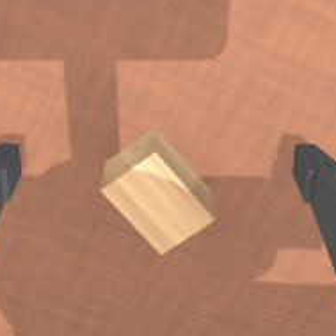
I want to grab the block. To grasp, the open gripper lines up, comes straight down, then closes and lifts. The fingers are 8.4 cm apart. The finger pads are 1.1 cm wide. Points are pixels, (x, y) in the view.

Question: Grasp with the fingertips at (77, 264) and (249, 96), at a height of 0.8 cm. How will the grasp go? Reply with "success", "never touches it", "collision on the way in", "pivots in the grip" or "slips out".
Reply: success
